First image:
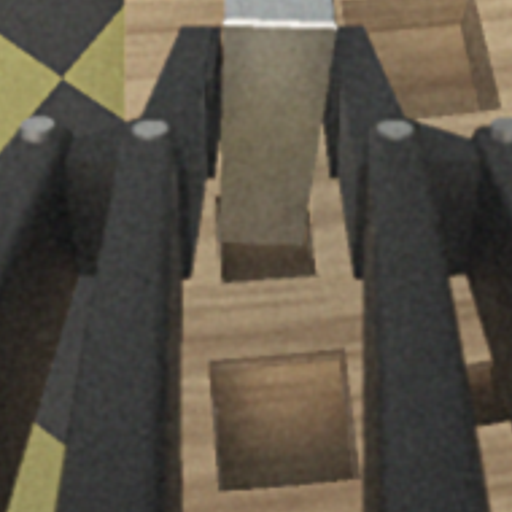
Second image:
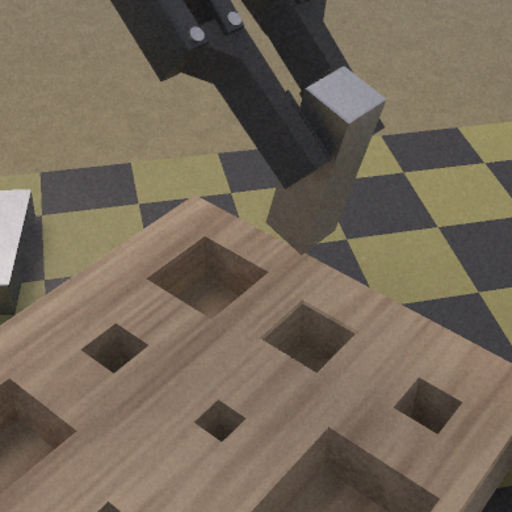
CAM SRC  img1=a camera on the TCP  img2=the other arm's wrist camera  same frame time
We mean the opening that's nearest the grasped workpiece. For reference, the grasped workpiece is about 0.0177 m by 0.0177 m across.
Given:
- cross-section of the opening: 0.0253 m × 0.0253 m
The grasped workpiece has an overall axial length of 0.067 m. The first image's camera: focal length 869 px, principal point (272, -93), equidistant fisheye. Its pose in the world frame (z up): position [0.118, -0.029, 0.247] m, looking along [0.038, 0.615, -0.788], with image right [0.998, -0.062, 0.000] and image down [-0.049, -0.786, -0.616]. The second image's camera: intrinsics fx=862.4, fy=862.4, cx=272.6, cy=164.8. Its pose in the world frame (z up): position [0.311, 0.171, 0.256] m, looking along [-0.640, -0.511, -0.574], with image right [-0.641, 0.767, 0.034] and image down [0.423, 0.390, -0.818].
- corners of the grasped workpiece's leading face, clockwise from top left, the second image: (267, 223), (299, 201), (332, 231), (301, 254)
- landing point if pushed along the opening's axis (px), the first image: (262, 264)
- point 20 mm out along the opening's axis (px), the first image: (264, 212)
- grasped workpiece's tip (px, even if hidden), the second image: (300, 227)
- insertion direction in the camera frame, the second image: [-0.03, 0.82, 0.57]
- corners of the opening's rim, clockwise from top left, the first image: (215, 194), (306, 187), (316, 274), (221, 282)
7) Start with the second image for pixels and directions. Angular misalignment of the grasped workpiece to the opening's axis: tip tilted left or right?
left
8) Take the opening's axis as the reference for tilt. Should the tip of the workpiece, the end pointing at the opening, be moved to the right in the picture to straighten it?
Yes
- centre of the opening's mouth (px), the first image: (265, 234)
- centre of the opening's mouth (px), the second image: (309, 335)
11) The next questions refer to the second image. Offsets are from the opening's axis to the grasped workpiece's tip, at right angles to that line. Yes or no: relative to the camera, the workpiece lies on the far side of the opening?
Yes
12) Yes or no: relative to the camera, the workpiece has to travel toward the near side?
Yes
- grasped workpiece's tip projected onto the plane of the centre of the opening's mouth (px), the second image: (293, 322)
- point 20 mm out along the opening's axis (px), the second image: (312, 296)
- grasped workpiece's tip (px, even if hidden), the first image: (260, 210)
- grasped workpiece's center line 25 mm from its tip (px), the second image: (315, 182)
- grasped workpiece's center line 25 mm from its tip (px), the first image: (266, 141)
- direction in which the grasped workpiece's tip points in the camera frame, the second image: [-0.18, 0.66, 0.73]
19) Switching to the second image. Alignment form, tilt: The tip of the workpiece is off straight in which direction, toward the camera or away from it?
The tip is off straight by 12° away from the camera.
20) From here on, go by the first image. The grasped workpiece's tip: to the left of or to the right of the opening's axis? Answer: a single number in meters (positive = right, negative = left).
-0.0009
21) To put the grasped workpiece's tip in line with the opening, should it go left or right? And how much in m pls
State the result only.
0.0009 m right
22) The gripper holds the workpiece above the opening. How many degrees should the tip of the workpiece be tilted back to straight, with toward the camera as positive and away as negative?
-15°
